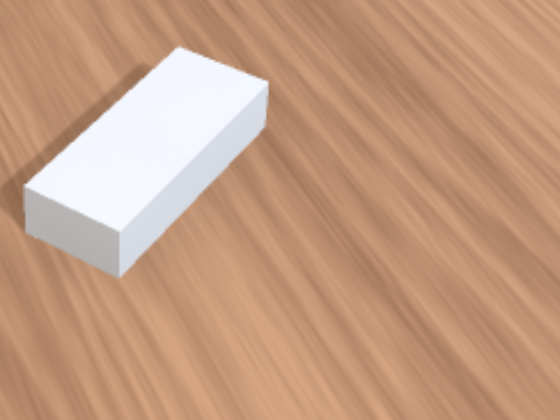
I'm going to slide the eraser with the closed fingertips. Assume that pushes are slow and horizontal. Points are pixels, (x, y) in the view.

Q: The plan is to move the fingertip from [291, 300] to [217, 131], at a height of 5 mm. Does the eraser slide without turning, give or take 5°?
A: No
